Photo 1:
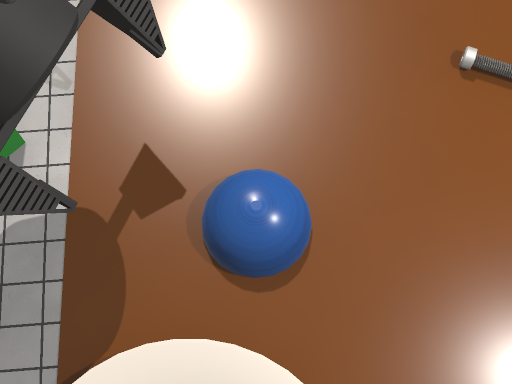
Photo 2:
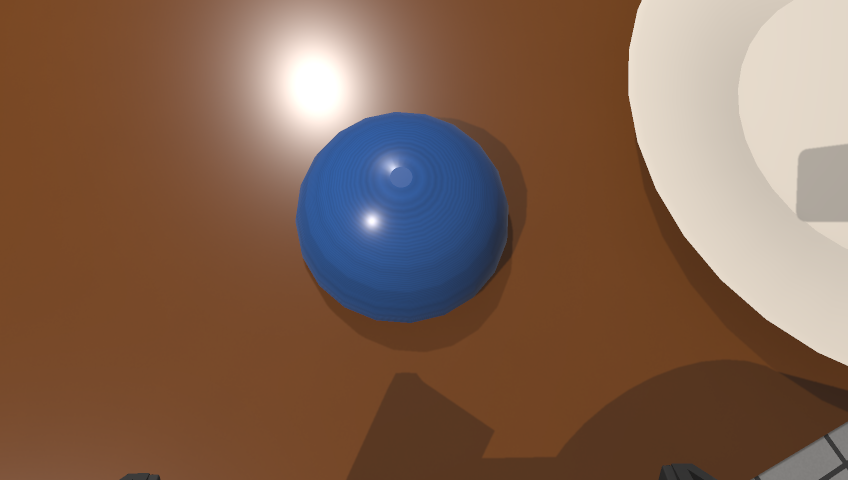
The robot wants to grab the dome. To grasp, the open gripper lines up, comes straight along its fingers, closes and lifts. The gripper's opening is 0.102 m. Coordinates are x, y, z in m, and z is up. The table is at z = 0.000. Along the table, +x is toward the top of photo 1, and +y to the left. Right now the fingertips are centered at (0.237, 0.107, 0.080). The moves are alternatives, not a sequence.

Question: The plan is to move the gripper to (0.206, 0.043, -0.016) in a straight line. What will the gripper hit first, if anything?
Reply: The table

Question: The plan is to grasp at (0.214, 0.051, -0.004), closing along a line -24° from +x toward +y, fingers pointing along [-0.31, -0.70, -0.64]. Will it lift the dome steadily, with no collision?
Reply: No.

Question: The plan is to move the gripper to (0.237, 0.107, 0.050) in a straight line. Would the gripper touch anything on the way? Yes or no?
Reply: No

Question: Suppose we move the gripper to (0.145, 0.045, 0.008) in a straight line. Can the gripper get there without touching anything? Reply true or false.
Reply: false
